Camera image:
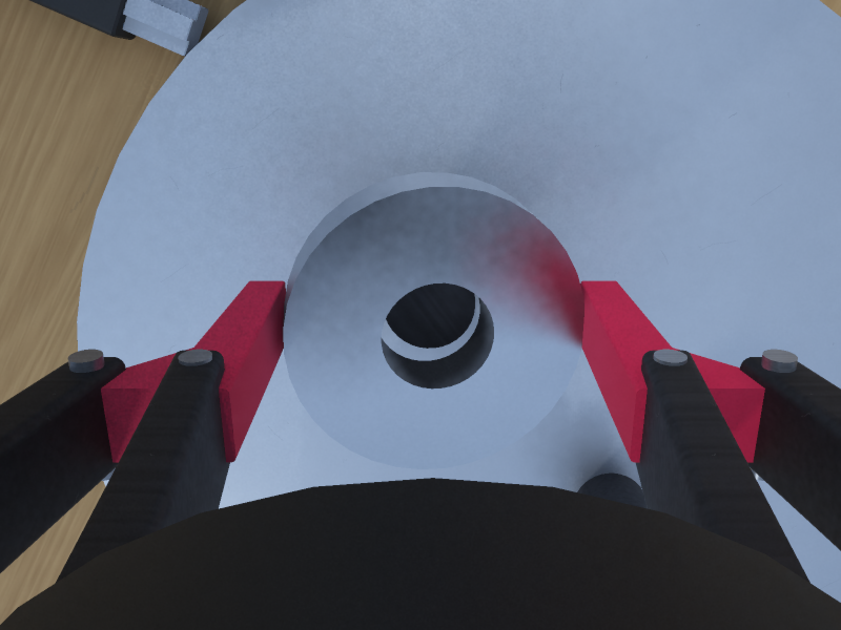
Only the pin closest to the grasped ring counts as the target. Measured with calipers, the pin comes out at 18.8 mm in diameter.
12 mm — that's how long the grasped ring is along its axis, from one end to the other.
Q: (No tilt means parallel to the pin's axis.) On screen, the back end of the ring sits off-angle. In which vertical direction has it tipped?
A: Down

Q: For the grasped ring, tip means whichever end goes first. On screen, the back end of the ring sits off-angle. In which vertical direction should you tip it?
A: Up

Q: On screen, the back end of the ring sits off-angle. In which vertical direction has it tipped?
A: Down

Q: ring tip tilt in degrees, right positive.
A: -10
